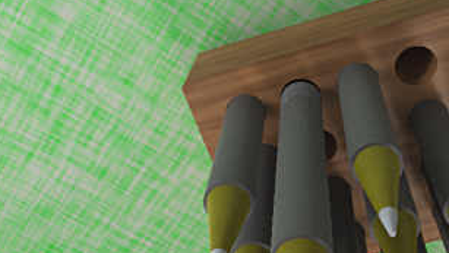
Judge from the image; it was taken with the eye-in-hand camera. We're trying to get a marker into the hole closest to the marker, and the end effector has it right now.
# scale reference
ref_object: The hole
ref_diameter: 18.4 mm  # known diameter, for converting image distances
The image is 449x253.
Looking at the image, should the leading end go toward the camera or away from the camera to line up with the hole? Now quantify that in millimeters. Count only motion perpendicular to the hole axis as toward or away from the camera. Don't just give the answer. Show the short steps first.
Leading end at (301, 99), hole at (301, 97)
Gap along the axis ≈ 2.2 mm
Pushed straight in, it lands at (301, 97)
Its miss has a component of 0.2 px toward the camera
Scale that way ≈ 2.05 px/mm
Offset = 0.2 / 2.05 = 0.1 mm
Answer: away, 0.1 mm

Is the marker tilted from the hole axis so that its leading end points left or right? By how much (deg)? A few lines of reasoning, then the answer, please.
Leading end at (301, 99)
50 mm back along its center line: (301, 156)
If it were straight, that would be at (301, 156)
The difference has a component of 0.0 px right
At about 2.75 px/mm, that's 0.0 / 2.75 = 0.0 mm
Its back end leans asin(0.0 / 50) = 0° that way
Answer: 0°
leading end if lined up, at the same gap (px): (301, 99)
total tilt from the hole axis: 0°
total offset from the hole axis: 0.1 mm
